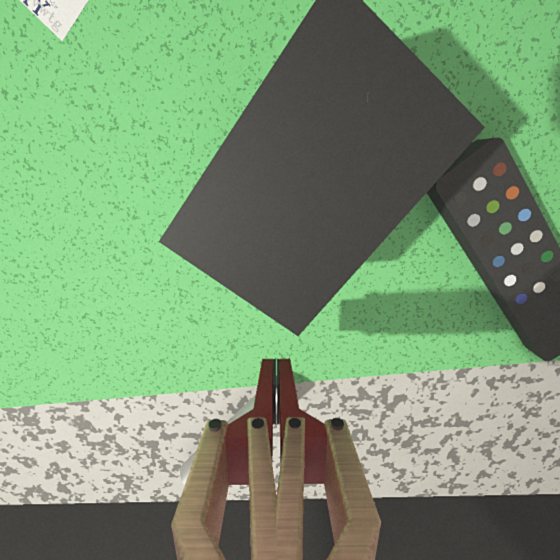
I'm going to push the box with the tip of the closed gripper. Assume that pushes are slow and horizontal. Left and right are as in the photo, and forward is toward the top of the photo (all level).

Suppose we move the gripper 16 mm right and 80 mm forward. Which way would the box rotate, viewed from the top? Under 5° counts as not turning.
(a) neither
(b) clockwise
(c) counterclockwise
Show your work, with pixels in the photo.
The push goes from (276, 377) to (315, 215).
In the photo, it goes mostly up.
The center of mass is at (302, 181). Projected to the push's height, it's at (306, 184).
The push's line passes right of the center of mass.
Pushing up, right of the center of mass, turns it counterclockwise.
Answer: c

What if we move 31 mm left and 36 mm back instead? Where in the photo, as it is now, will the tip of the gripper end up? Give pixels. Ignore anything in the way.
(218, 433)

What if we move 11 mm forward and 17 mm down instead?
(276, 340)

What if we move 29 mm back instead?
(276, 423)

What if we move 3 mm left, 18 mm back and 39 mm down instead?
(271, 362)

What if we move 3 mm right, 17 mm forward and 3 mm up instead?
(283, 352)

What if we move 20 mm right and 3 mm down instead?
(315, 373)

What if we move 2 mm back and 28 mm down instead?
(276, 350)

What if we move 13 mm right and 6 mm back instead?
(302, 386)
